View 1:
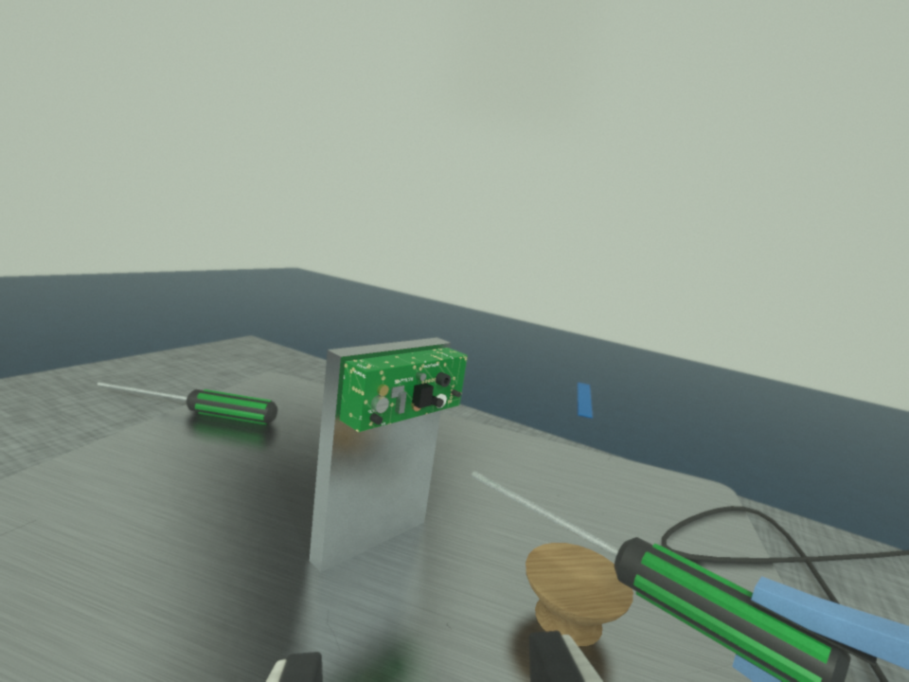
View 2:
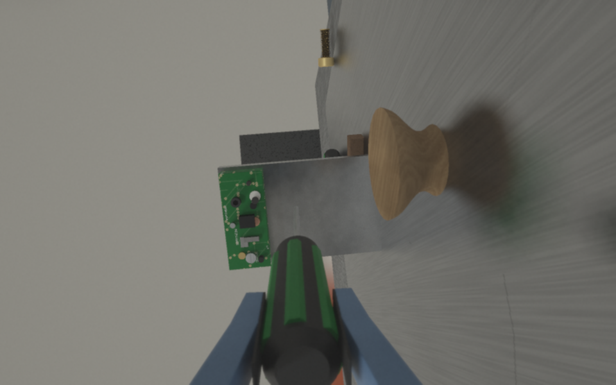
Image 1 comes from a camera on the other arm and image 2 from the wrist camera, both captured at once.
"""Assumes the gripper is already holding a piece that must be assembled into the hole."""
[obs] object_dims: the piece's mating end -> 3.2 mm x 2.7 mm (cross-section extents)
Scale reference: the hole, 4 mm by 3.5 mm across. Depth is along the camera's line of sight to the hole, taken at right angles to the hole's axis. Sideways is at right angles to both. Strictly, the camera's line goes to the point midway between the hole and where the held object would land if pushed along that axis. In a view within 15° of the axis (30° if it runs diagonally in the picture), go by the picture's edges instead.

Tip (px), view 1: (473, 473)
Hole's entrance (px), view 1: (446, 380)
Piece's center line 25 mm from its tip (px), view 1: (512, 495)
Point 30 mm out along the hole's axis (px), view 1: (490, 400)
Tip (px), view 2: (296, 207)
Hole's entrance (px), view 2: (235, 202)
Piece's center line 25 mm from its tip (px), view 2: (296, 218)
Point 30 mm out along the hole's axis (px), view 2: (230, 212)
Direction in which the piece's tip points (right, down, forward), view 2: [-0.04, -0.20, 0.98]
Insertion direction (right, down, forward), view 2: [-0.08, -0.18, 0.98]
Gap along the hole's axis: 28 mm
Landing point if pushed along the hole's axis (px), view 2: (294, 199)
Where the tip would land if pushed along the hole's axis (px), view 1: (434, 451)
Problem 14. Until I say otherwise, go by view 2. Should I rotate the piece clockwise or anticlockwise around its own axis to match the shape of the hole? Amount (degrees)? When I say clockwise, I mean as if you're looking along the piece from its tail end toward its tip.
Hard to tell from this view: probably between 34° clockwise and 17° anticlockwise. A closer look or another angle would help.
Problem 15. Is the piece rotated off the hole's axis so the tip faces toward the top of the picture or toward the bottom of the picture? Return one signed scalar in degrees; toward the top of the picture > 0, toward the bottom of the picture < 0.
1
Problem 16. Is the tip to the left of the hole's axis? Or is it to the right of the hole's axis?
Right
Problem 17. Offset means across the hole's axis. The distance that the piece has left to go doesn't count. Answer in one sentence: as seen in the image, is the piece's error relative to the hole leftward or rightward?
Its error is rightward.
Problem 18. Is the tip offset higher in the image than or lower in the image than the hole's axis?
Higher
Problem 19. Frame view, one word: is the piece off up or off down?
up
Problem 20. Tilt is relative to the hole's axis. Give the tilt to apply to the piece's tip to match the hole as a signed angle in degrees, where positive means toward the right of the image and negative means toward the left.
-2°
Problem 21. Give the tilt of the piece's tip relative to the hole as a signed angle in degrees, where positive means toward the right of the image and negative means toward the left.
+2°
